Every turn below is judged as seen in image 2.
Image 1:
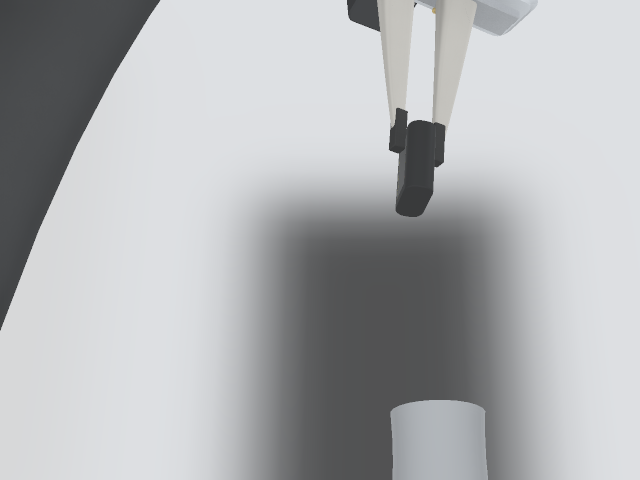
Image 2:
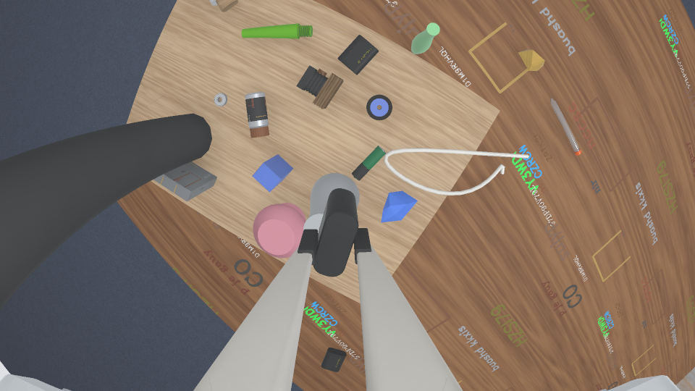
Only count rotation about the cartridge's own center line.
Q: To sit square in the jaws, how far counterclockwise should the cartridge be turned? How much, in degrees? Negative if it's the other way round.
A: 18
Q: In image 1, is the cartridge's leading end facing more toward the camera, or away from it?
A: toward
